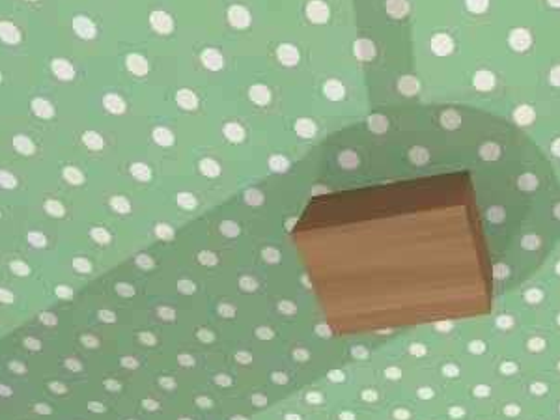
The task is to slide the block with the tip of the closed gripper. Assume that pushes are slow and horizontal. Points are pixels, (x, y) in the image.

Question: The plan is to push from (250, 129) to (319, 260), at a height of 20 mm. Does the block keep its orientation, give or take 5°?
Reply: No.
